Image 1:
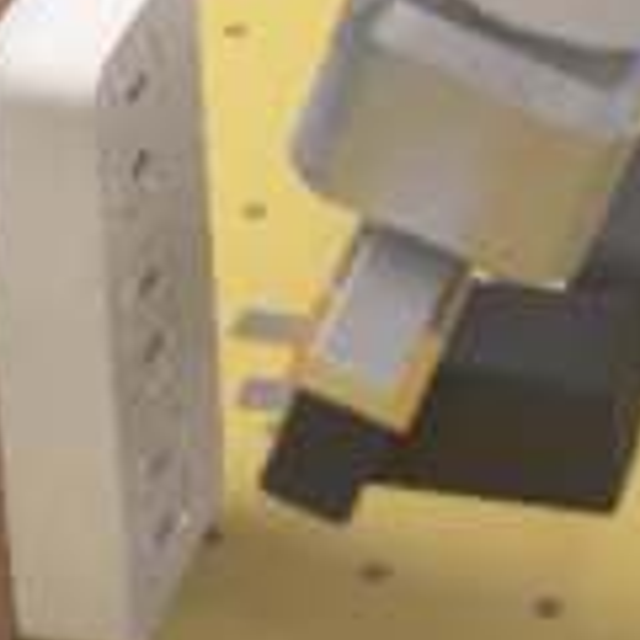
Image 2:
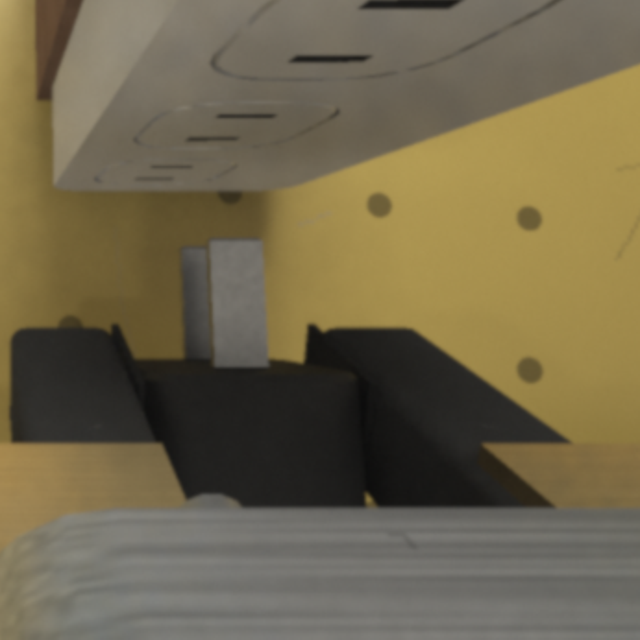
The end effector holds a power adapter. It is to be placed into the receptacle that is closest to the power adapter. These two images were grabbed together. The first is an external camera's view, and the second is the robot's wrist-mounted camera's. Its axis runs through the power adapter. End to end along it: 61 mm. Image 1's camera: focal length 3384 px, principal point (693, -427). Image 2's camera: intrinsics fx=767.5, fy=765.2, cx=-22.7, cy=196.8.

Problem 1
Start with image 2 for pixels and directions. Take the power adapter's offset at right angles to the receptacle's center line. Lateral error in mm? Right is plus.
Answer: -1.9 mm
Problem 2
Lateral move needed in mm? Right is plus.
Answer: 1.9 mm
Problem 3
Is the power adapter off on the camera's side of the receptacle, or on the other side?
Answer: the other side
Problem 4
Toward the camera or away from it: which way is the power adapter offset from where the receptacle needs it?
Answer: Away
